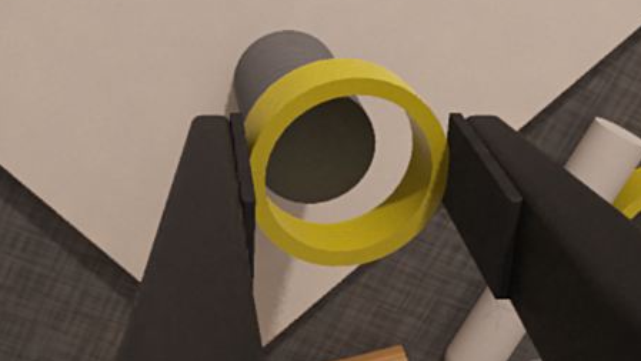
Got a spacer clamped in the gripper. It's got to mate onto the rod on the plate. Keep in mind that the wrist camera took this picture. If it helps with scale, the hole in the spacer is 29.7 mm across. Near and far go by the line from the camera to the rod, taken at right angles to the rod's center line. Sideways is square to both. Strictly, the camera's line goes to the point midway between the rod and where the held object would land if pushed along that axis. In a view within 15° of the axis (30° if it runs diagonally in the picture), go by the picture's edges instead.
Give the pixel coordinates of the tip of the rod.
[313, 147]
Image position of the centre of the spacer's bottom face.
[333, 150]
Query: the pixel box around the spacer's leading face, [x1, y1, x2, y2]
[237, 58, 428, 237]
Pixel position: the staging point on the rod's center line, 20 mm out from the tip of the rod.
[332, 194]
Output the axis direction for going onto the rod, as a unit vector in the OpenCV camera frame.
[-0.04, -0.35, 0.94]
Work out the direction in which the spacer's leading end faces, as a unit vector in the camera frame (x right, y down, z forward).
[-0.11, -0.34, 0.93]
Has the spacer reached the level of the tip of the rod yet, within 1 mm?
no
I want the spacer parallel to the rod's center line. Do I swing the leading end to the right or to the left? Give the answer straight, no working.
right
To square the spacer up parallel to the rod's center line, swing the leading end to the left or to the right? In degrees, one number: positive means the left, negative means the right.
-4
